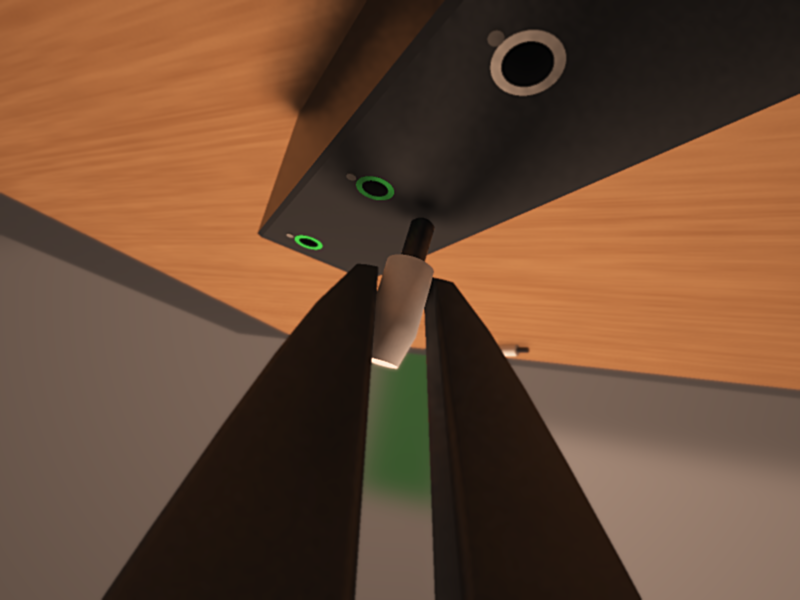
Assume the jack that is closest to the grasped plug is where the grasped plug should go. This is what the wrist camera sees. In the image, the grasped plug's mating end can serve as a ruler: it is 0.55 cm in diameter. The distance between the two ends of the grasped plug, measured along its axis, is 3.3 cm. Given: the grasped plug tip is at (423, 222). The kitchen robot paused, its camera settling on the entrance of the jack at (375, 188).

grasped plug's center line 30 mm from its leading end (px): (385, 350)
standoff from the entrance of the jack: 2.2 mm
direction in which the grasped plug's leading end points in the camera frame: [0.27, -0.92, 0.29]
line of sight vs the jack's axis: 57°
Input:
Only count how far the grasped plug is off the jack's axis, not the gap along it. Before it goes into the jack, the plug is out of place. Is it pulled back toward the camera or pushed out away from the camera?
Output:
Pushed out
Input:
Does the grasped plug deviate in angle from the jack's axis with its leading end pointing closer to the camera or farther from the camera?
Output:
closer
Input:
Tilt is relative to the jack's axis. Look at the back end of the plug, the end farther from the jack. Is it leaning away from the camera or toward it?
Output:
Away
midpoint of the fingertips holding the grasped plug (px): (402, 281)
